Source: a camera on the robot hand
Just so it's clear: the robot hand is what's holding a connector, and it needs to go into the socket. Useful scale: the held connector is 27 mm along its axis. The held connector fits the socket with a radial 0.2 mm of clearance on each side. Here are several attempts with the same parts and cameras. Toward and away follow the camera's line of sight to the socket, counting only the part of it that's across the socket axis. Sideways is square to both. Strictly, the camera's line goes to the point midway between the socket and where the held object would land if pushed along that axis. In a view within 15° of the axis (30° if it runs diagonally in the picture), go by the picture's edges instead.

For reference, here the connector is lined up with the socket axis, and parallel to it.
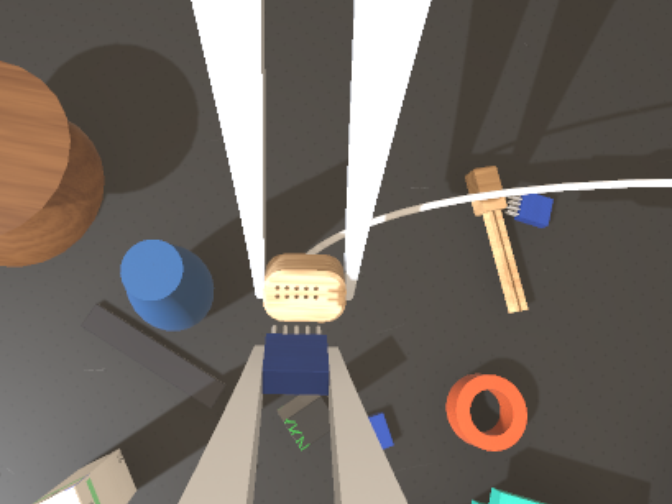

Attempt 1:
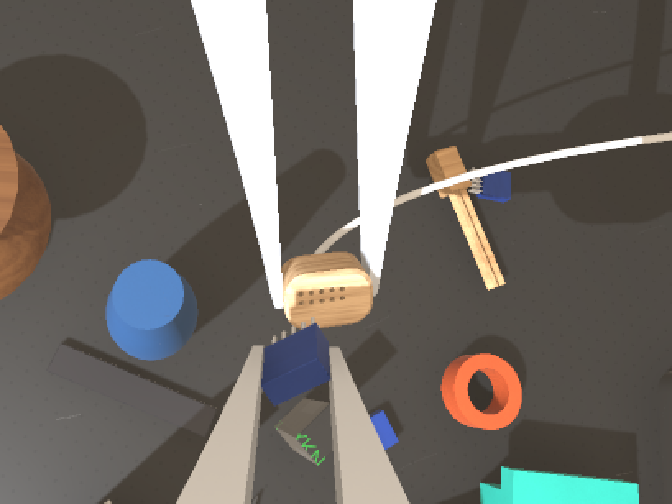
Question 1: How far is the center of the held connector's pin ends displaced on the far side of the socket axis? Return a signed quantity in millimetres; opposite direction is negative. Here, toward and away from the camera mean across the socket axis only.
+3.3
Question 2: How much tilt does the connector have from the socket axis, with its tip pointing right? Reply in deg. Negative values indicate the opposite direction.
+10
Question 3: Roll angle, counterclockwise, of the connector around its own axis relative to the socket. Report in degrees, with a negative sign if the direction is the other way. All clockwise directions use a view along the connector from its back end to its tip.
+27
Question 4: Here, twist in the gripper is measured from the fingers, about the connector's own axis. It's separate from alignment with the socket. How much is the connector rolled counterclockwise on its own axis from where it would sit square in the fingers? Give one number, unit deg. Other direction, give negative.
+31
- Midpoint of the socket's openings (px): (321, 296)
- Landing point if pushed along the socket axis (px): (291, 318)

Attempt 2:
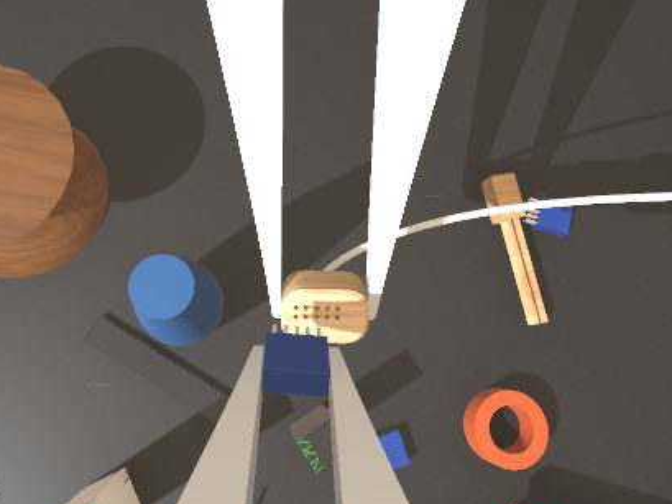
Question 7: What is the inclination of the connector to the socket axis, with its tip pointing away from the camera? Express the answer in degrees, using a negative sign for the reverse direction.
0
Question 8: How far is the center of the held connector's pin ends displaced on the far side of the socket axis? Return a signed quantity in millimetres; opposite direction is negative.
-0.8
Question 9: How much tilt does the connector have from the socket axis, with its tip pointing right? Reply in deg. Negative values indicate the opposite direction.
0
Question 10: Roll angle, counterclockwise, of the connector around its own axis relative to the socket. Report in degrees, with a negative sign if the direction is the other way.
-4
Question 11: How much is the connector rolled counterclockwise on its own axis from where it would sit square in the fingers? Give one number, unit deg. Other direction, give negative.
-4
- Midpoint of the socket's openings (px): (316, 312)
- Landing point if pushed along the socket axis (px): (296, 311)
